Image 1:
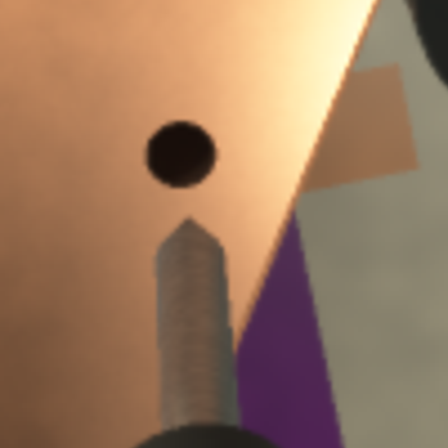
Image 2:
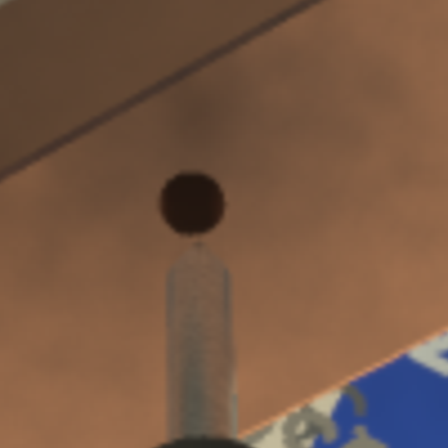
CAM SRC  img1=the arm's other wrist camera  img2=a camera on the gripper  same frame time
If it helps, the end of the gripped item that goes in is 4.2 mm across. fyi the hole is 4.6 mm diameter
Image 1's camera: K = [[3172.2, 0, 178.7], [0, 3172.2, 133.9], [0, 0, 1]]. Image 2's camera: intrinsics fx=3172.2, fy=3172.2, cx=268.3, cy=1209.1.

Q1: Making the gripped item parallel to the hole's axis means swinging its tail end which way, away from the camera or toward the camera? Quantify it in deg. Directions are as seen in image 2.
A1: 0°

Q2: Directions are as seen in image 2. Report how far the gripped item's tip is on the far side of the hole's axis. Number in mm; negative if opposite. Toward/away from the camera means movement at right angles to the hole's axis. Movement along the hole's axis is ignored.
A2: -1

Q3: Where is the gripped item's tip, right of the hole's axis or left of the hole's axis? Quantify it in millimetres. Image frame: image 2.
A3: 1 mm right

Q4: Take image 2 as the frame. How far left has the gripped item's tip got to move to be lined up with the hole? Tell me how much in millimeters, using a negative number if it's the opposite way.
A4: 1

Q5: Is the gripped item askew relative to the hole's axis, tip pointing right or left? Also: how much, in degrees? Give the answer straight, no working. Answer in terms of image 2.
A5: 1° left

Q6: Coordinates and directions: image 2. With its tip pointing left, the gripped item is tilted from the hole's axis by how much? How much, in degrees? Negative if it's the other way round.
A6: 1
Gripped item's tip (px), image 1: [188, 221]
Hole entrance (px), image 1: [180, 154]
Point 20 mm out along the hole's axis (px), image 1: [192, 268]
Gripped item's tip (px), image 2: [198, 245]
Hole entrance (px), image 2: [192, 204]
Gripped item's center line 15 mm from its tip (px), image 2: [200, 338]
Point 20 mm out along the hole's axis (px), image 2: [187, 324]
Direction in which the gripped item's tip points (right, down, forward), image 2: [-0.03, -0.63, 0.78]
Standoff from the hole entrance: 9 mm
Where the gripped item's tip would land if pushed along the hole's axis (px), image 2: [200, 191]
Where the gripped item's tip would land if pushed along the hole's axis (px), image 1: [183, 170]

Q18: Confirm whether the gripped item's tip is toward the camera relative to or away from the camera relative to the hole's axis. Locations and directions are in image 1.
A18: Away

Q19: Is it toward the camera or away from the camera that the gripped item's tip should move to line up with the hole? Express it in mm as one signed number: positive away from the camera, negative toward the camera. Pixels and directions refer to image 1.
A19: -1
